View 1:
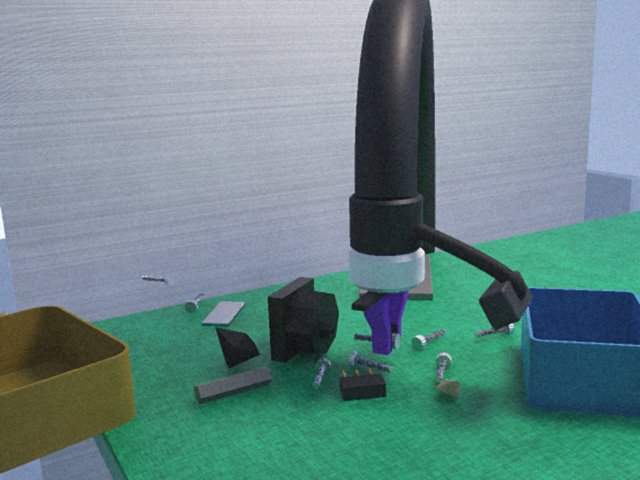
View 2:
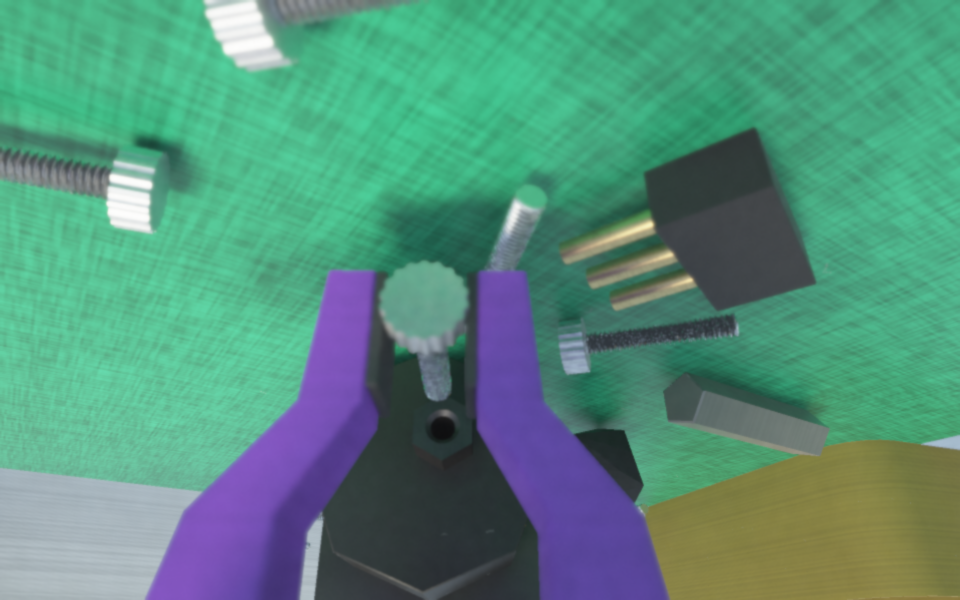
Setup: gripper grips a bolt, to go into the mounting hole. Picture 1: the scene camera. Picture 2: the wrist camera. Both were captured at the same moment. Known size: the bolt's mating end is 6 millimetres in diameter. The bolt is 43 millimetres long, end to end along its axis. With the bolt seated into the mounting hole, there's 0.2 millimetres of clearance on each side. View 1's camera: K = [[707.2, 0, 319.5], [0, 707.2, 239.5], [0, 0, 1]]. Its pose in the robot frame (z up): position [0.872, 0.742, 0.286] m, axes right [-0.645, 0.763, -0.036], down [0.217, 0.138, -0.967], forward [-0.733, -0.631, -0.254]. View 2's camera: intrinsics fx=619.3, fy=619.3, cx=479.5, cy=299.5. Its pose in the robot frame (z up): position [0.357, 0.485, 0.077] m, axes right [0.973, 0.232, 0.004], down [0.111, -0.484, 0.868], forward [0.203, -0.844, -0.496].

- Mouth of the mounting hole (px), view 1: (333, 331)
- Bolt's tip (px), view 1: (355, 336)
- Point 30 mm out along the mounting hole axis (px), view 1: (361, 336)
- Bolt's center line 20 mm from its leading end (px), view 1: (374, 338)
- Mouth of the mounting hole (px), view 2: (442, 426)
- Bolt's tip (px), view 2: (438, 388)
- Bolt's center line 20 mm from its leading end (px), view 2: (432, 354)
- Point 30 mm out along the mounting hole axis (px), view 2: (434, 381)
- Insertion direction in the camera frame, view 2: [0.00, 0.50, 0.87]
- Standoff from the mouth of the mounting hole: 23 mm
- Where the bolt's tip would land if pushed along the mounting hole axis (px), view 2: (443, 422)
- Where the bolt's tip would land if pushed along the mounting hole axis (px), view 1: (333, 333)

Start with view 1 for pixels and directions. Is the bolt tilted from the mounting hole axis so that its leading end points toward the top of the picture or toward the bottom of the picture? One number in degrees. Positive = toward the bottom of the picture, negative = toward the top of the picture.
+2

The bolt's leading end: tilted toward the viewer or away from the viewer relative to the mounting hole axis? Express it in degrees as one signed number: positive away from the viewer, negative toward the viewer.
+1

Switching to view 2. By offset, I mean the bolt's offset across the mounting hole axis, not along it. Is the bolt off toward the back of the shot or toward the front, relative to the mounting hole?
Toward the back

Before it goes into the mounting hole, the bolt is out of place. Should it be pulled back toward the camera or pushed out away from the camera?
Pulled back
